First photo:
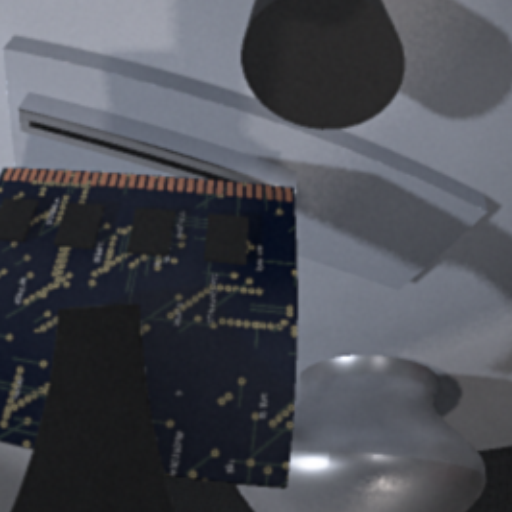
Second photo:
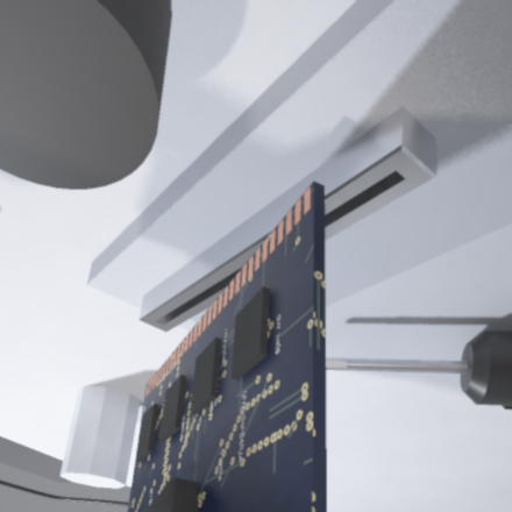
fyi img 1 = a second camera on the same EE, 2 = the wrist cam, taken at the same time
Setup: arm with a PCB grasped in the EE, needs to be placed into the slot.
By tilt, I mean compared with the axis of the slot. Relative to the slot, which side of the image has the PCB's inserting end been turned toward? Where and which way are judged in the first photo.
Left
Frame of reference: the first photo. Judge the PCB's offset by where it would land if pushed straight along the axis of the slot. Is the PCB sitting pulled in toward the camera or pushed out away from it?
Pulled in toward the camera, 7.3 mm.
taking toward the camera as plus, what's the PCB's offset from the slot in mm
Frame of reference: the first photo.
+7.3 mm
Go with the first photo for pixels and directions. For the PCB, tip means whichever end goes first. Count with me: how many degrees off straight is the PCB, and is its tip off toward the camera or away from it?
2 degrees, away from the camera.
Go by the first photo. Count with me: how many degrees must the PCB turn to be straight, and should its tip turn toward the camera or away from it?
2 degrees, toward the camera.
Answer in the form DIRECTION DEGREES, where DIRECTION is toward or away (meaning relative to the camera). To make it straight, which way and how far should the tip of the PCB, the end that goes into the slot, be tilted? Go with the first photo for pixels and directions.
toward 2
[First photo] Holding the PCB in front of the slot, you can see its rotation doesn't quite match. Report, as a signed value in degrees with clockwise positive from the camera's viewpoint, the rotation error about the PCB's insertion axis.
-13 degrees
